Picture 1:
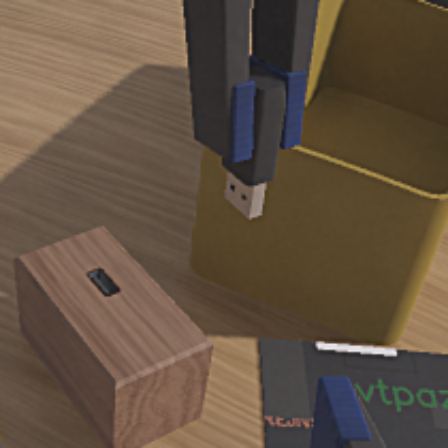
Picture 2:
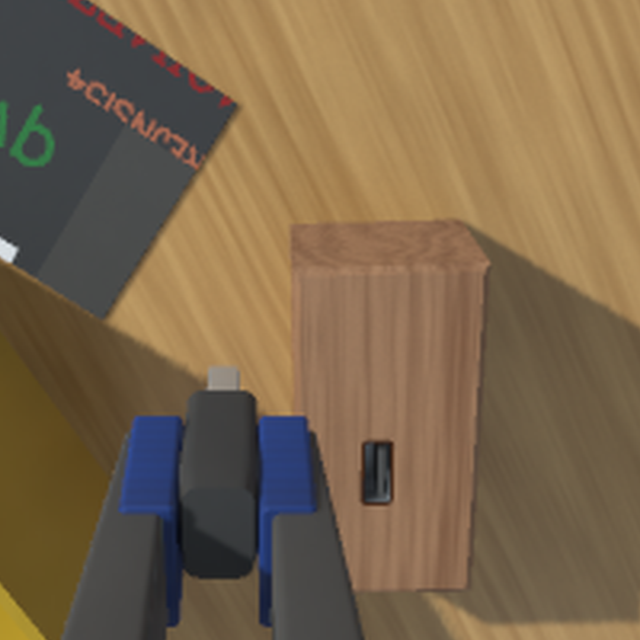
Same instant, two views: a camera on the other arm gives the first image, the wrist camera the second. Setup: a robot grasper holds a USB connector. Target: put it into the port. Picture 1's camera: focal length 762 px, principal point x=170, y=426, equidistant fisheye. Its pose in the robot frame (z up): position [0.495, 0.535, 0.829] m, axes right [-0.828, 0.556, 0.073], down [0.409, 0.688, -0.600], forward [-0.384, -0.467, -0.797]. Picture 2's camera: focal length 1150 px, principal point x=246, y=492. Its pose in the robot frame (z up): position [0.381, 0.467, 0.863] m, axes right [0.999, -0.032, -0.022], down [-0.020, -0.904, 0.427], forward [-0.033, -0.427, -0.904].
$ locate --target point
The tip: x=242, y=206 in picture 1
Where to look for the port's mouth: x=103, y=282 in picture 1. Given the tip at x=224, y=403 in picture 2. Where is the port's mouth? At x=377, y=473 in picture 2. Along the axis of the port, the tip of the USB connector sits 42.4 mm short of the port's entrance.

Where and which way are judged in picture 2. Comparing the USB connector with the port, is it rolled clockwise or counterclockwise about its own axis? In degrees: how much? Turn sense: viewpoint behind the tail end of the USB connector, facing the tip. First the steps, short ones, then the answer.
Across its tip, its midline runs from x=209, y=403 to x=239, y=403
Matched to the port, that would run from x=209, y=404 to x=239, y=403
So it's rolled about 2° clockwise
Answer: clockwise, 2°
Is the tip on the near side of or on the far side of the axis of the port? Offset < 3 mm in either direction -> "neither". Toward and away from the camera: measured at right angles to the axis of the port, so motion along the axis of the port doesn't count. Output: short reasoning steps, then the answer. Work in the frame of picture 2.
Picture 2: tip at x=224, y=403, port at x=377, y=473
Picture 1: tip at x=242, y=206, port at x=103, y=282
Let g be the gap along the axis, d the offset away from picture 2's camera, and s the offset to the right in picture 2
s ≈ -25.0 mm
In picture 2 it looks -14.7 mm out along the axis: 0.42 g + 0.9 d + 0.12 s = -14.7
In picture 1 it looks 22.6 mm out along the axis: 0.74 g + 0.56 d - 0.38 s = 22.6
Solving: g = 42.6 mm, d = -32.9 mm
Answer: near side
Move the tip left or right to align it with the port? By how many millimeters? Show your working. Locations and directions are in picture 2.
Tip at x=224, y=403, port at x=377, y=473
Gap along the axis ≈ 42.4 mm
Pushed straight in, it lands at x=233, y=321
Its miss has a component of 132.2 px left
Scale that way ≈ 5.29 px/mm
Offset = 132.2 / 5.29 = 25.0 mm
Answer: right, 25.0 mm
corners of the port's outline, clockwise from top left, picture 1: x=87, y=273, x=100, y=268, x=119, y=290, x=106, y=296
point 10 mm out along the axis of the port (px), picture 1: x=103, y=259
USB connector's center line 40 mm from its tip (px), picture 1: x=259, y=82
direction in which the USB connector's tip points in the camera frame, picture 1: [-0.05, 0.60, 0.80]
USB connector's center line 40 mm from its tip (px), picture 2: x=218, y=528
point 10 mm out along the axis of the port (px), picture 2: x=381, y=495
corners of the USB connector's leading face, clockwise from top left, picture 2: x=208, y=366, x=239, y=366, x=239, y=440, x=210, y=440
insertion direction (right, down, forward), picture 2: [0.02, -0.43, 0.90]
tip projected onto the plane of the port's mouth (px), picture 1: x=224, y=311
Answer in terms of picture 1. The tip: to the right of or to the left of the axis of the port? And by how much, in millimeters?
right, 40.3 mm
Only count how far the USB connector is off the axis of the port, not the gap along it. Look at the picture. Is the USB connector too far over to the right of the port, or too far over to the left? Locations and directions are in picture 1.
right
